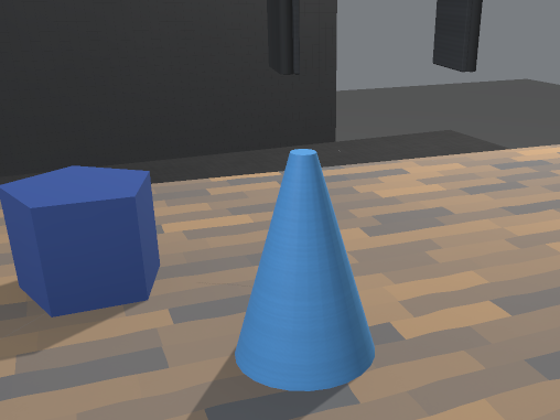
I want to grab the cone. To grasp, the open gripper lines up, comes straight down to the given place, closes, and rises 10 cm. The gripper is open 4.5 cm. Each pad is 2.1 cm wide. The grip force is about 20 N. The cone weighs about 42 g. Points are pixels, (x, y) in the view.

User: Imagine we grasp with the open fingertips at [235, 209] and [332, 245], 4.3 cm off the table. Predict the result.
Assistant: It's held firmly, and lifts cleanly.
